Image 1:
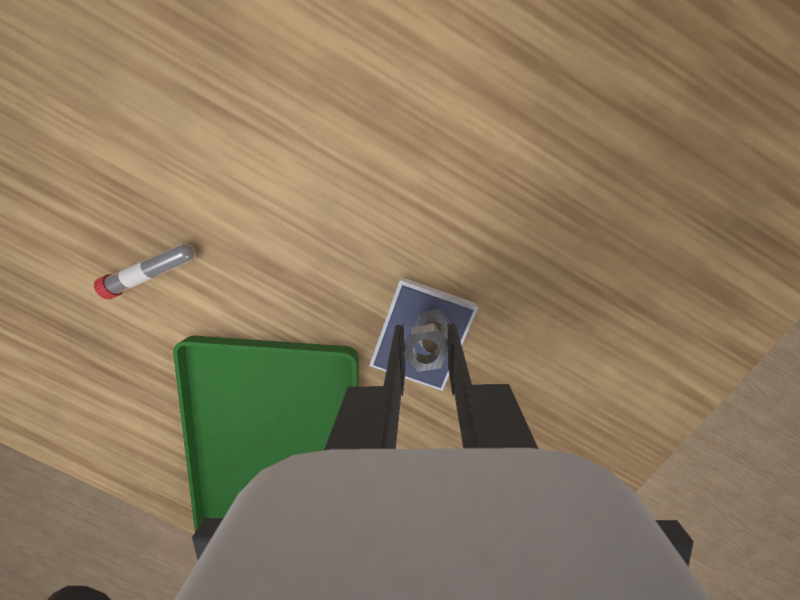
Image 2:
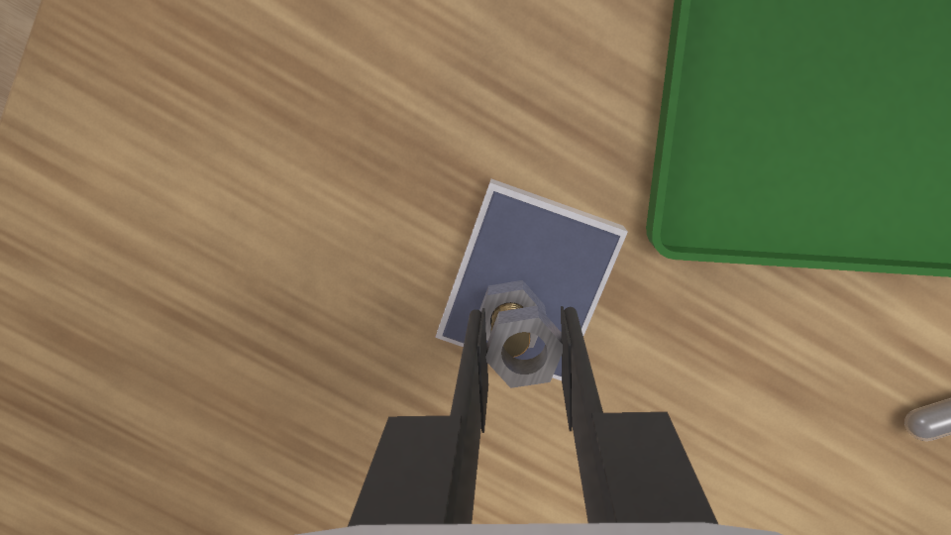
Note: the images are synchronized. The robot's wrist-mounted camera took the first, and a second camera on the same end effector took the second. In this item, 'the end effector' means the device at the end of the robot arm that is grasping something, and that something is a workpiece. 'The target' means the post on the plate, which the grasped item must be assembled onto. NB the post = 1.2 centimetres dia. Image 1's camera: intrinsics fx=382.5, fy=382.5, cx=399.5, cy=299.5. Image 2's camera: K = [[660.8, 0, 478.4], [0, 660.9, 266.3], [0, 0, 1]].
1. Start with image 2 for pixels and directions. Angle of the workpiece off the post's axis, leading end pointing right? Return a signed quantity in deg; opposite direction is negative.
0
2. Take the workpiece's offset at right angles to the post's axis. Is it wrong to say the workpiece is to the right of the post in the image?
No
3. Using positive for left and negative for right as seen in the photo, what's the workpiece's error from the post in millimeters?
-3.9 mm
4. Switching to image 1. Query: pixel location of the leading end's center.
[425, 343]
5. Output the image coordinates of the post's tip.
[433, 343]
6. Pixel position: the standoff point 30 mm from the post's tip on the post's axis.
[435, 370]
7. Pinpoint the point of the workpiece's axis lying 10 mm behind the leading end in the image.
[426, 351]
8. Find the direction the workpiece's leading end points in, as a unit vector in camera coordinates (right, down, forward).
[0.05, -0.27, 0.96]
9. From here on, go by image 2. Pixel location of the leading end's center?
[523, 339]
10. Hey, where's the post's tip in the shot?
[510, 339]
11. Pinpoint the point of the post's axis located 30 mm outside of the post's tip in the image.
[509, 385]
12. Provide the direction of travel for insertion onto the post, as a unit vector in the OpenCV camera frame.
[0.05, -0.27, 0.96]
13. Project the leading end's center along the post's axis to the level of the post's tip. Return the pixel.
[523, 339]
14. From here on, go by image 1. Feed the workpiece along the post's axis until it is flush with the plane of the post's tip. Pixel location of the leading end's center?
[425, 343]
